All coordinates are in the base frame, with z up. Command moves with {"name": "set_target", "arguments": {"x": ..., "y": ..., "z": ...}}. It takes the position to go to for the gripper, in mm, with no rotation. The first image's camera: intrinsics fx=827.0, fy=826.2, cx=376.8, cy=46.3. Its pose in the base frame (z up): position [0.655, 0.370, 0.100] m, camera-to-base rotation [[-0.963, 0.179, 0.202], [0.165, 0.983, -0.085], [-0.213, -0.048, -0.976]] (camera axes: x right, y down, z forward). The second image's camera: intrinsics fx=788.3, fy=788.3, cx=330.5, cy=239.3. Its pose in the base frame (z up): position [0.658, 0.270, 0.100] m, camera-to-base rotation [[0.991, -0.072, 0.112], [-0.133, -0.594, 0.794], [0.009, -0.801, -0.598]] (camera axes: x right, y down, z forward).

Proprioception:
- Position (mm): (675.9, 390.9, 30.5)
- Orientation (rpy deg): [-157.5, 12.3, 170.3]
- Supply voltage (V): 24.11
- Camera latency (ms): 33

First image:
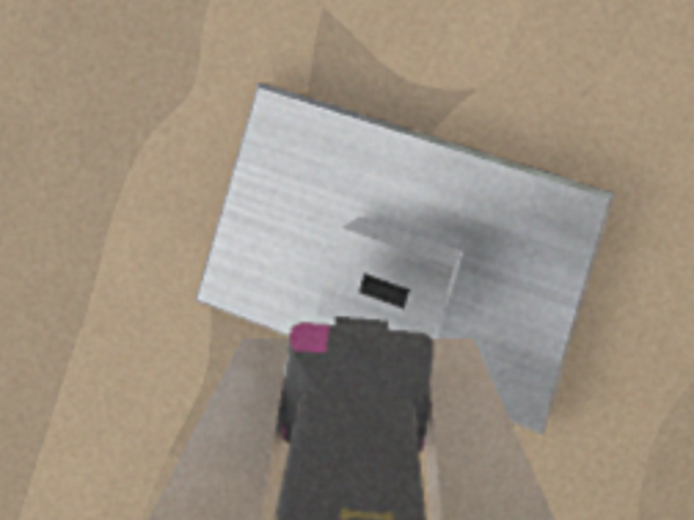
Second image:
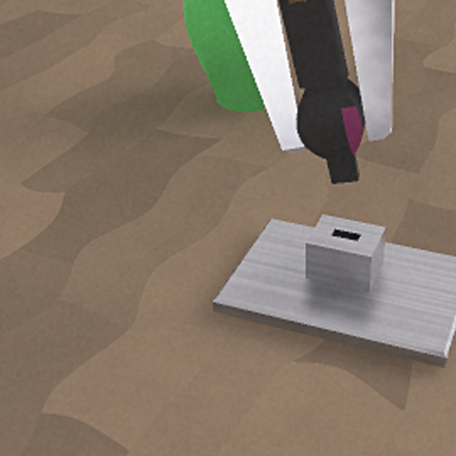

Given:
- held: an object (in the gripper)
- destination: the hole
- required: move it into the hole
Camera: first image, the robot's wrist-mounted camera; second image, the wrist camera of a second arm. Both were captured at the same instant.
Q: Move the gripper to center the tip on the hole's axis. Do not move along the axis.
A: {"name": "set_target", "arguments": {"x": 676.1, "y": 390.3, "z": 30.5}}
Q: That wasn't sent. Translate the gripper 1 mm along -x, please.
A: {"name": "set_target", "arguments": {"x": 674.9, "y": 390.9, "z": 30.5}}
